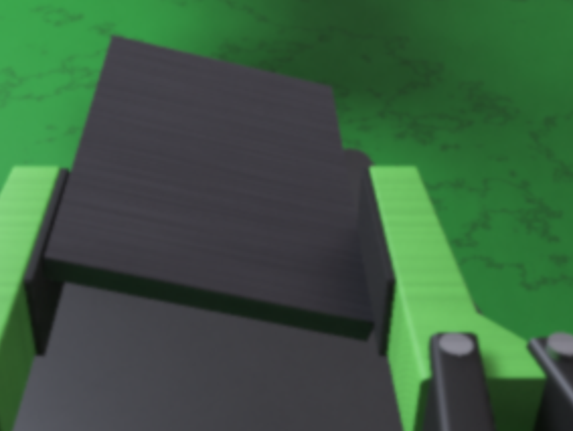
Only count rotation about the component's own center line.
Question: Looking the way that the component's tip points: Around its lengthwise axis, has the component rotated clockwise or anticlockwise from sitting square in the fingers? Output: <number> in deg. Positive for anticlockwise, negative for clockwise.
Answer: -15

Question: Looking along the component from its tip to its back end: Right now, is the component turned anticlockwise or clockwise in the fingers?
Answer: Anticlockwise

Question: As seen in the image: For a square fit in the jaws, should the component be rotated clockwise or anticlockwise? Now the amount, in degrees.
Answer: 15 degrees anticlockwise

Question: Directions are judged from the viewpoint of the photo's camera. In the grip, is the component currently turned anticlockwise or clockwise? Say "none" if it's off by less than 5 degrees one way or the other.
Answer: Clockwise
